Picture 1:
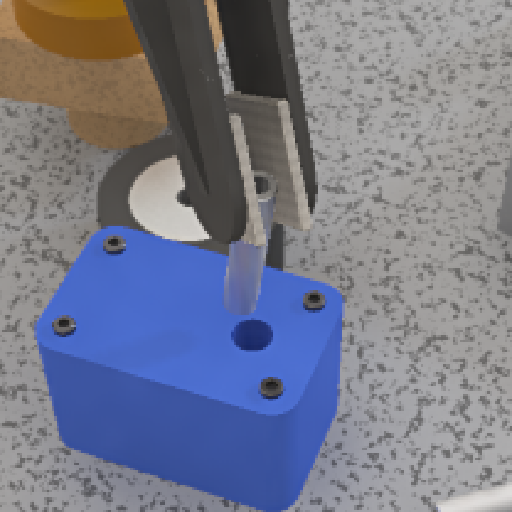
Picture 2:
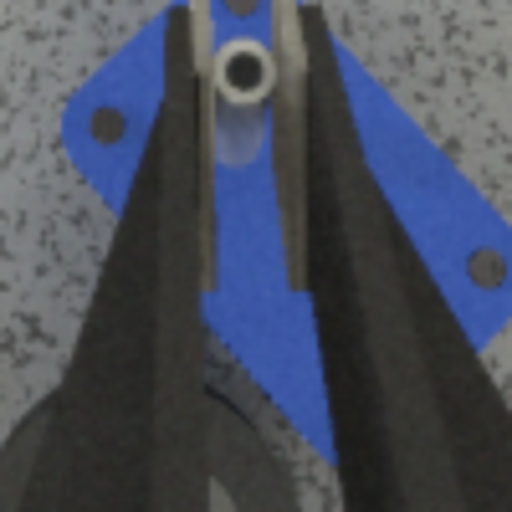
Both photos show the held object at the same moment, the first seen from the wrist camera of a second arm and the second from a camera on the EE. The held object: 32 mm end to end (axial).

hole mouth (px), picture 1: (252, 335)
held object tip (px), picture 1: (239, 301)
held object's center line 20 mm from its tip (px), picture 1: (251, 231)
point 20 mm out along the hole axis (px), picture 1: (250, 259)
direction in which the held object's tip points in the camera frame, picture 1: [-0.10, 0.47, 0.88]
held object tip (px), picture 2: (234, 138)
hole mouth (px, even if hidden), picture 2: (222, 110)
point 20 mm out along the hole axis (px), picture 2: (239, 98)
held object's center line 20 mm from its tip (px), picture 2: (240, 99)
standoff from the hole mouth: 6 mm
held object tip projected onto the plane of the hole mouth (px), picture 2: (228, 140)
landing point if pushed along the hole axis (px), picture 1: (240, 324)

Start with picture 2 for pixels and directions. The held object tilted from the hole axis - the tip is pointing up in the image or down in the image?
down

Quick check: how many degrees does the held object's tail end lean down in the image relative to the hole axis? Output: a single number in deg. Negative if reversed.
-9

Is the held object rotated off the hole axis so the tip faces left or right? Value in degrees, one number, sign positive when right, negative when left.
4

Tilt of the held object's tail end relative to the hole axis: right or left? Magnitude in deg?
left, 4°

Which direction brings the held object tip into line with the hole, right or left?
left

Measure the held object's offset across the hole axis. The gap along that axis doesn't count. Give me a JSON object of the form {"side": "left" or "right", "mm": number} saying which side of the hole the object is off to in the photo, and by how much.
{"side": "right", "mm": 1}

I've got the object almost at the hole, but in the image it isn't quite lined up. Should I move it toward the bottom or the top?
top

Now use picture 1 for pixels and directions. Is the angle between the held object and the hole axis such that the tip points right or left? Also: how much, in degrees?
left, 7°

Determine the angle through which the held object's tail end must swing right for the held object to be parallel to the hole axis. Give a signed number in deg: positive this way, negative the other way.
-7
